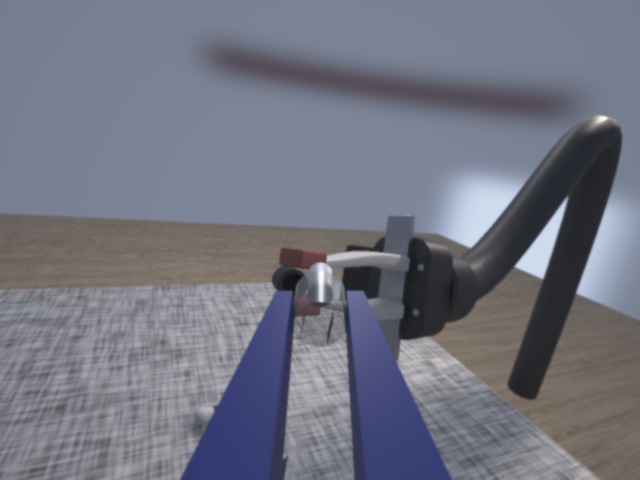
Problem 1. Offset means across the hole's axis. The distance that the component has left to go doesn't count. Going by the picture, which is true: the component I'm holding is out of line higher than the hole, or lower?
higher
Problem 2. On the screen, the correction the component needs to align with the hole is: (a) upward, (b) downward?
(b) downward
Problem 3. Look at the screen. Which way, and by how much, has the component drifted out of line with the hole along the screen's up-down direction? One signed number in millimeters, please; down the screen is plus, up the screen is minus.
-9.0 mm
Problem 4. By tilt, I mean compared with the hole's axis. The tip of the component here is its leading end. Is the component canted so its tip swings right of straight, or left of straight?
Right
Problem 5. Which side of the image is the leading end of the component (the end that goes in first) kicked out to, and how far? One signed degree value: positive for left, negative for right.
-15°
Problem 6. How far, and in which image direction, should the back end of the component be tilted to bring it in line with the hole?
15° to the right
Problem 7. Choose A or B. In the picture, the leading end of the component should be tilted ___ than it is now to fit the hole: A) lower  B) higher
A
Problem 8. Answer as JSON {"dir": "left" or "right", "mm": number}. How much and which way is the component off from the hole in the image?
{"dir": "right", "mm": 5.8}
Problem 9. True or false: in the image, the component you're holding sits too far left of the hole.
False
